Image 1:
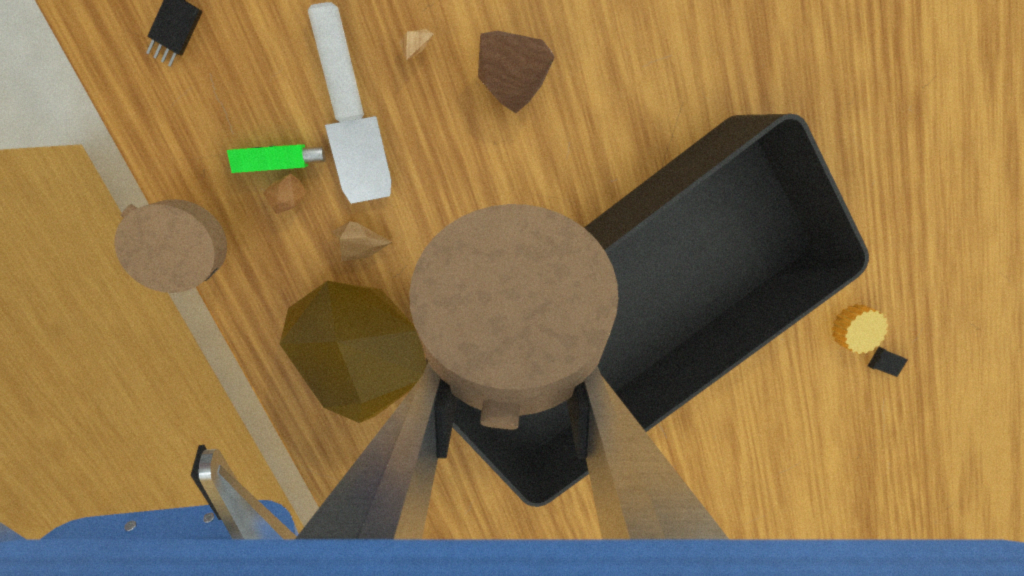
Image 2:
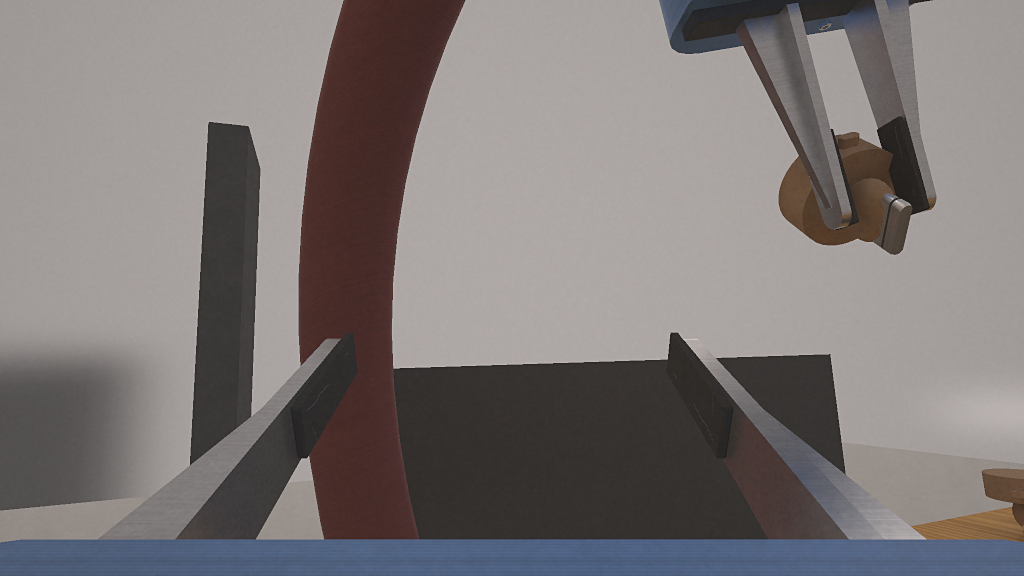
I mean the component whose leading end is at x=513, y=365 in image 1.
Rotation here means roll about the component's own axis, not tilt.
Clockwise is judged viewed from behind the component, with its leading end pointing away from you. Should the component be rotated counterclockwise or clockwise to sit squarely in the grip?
Counterclockwise
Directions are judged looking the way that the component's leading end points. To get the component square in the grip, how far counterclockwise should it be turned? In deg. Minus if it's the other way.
7
